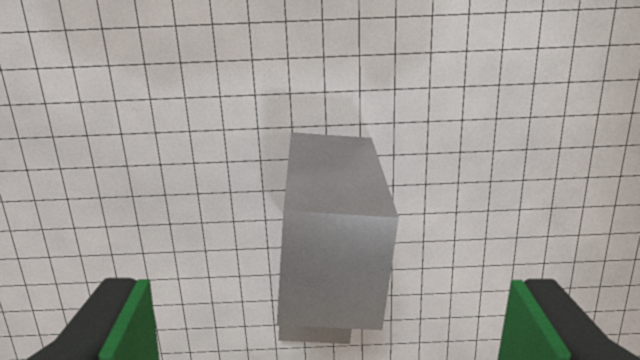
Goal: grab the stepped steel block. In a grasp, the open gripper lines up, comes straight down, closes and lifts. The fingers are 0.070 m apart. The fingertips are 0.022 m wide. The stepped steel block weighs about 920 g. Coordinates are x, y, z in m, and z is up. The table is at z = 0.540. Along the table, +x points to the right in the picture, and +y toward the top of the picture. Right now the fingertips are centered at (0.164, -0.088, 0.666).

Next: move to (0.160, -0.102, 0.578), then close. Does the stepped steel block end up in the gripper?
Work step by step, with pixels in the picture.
Open fingertips: (212, 204) and (407, 205)
Their height above the table: 0.038 m
Way in: clear.
The fingers overlap it by 0.037 m from their tips.
Width at the pads: 0.033 m
Once gripped, the pads press on it head-on.
Weight: about 920 g
Center of mass: (328, 230), 0.013 m horizontally from the middle of where it's gripped
The pads can hold that.
Answer: Yes.

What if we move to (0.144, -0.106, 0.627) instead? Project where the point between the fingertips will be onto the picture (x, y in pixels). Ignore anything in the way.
(254, 292)

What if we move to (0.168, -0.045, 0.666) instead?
(353, 122)

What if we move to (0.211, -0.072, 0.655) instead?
(551, 227)

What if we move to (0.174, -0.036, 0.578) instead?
(352, 14)

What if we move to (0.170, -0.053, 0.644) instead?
(355, 126)

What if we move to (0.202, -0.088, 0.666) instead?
(514, 322)

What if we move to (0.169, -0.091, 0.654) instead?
(350, 302)

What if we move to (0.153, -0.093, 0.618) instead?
(283, 233)
